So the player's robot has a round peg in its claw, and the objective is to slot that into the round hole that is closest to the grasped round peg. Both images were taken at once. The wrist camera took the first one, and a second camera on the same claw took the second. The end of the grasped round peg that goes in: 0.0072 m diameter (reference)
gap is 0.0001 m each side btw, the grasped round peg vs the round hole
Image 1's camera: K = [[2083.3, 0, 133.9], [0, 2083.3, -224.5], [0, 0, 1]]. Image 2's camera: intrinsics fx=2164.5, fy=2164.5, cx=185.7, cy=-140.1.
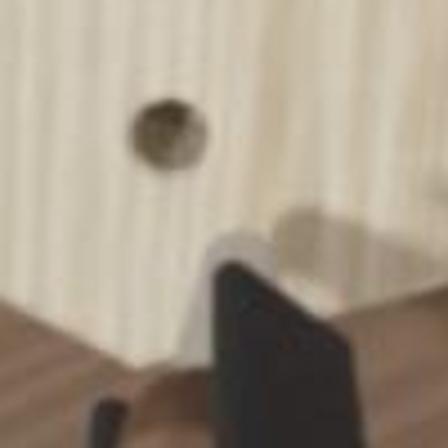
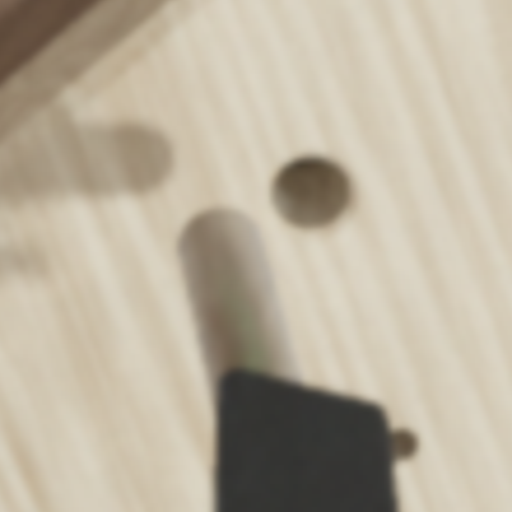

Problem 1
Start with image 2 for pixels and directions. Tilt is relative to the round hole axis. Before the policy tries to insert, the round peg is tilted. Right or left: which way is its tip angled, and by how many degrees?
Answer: Left, 5 degrees
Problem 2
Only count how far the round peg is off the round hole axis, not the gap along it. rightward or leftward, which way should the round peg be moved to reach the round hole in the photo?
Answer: rightward
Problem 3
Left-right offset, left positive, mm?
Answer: 8 mm
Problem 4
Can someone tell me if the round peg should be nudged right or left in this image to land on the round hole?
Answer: It should be nudged right.
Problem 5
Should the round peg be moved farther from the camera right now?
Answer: Yes
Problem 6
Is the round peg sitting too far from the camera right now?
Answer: No
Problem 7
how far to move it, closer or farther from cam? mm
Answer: farther, 4 mm
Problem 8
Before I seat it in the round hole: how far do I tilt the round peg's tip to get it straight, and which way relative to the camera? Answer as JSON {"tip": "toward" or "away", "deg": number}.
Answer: {"tip": "away", "deg": 5}
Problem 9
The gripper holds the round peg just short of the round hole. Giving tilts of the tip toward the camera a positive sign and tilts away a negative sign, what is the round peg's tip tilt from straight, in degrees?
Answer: +5°
